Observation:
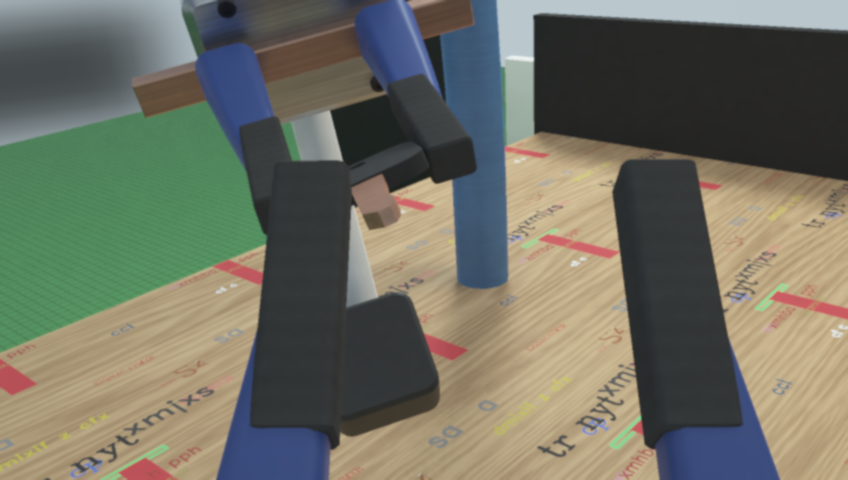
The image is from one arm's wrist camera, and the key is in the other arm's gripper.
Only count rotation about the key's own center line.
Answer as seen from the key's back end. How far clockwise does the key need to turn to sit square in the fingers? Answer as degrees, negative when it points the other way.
-8
